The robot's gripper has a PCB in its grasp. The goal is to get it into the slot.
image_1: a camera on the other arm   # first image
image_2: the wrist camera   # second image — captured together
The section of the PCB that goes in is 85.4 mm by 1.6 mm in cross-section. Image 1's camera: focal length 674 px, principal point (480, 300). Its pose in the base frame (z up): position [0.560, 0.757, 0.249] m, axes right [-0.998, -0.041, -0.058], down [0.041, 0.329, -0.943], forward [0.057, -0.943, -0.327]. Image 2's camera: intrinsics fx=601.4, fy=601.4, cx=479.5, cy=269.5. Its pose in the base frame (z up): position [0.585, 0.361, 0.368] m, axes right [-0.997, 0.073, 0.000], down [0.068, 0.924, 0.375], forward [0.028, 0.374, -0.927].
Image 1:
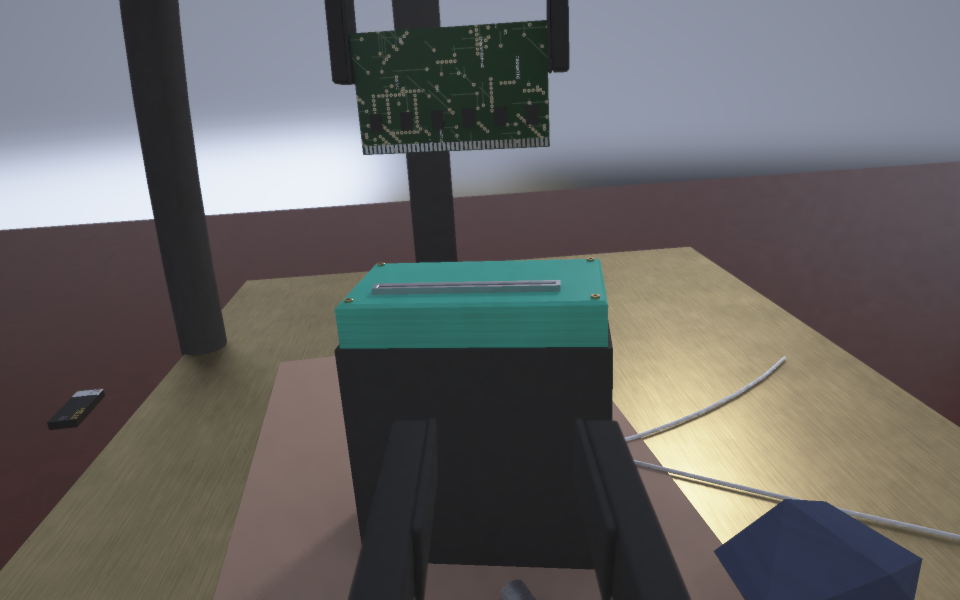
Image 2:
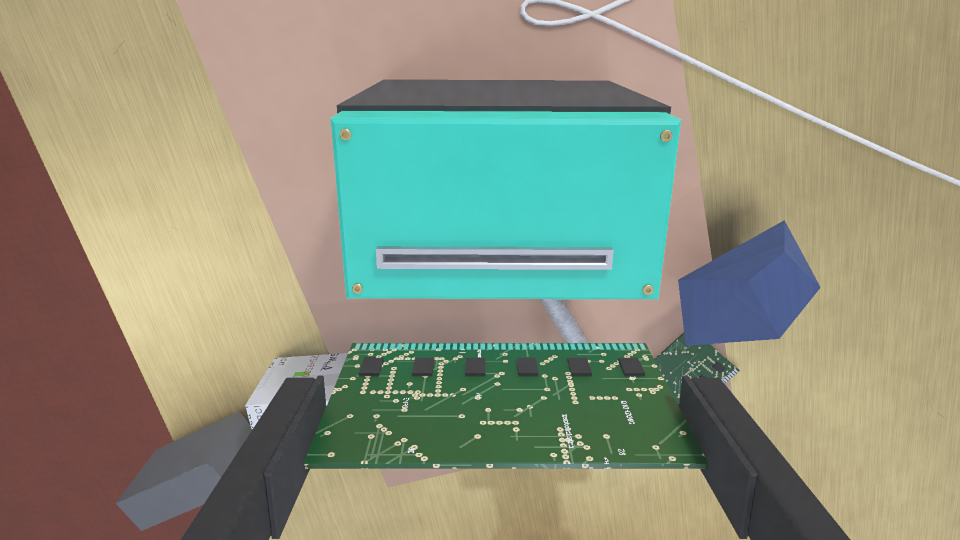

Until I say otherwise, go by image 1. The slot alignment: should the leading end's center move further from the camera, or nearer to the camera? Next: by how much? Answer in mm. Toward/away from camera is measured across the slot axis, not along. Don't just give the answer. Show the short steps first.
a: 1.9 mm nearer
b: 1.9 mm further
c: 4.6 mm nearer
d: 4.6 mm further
Image 1: leading end at (455, 150), slot at (465, 284)
Image 2: leading end at (498, 345), slot at (494, 259)
Let g be the gap along the axis, d the offset away from image 1's camera, and s the offset to the right in image 1
s ≈ -0.5 mm
In image 1 it looks 60.6 mm out along the axis: 0.95 g + 0.3 d = 60.6
In image 2 it looks 25.0 mm out along the axis: 0.36 g - 0.93 d - 0.08 s = 25.0
Solving: g = 64.4 mm, d = -1.9 mm
Answer: b
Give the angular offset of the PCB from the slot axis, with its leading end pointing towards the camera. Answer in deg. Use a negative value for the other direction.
0
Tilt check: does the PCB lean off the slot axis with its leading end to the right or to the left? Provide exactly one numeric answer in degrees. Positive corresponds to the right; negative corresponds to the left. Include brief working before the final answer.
Leading end at (455, 150)
50 mm back along its center line: (446, 32)
If it were straight, that would be at (446, 32)
The difference has a component of 0.0 px to the left
At about 2.33 px/mm, that's 0.0 / 2.33 = 0.0 mm
Its tail end leans asin(0.0 / 50) = 0° that way
Answer: 0
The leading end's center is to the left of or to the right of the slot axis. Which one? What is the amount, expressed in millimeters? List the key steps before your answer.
Leading end at (455, 150), slot at (465, 284)
Gap along the axis ≈ 64.2 mm
Pushed straight in, it lands at (464, 285)
Its miss has a component of 0.9 px to the left
Scale that way ≈ 2.06 px/mm
Offset = 0.9 / 2.06 = 0.4 mm
Answer: Left, 0.4 mm
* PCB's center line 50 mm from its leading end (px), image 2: (505, 459)
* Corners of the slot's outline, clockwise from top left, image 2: (384, 255), (605, 256), (604, 263), (384, 262)
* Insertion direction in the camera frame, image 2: [0.00, -0.38, 0.93]
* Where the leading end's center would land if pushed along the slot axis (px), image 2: (494, 264)
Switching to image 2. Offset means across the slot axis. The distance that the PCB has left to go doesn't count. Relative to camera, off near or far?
Far
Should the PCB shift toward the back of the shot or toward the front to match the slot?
Toward the front
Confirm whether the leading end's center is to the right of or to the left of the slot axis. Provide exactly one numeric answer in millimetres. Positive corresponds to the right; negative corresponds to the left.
-0.3
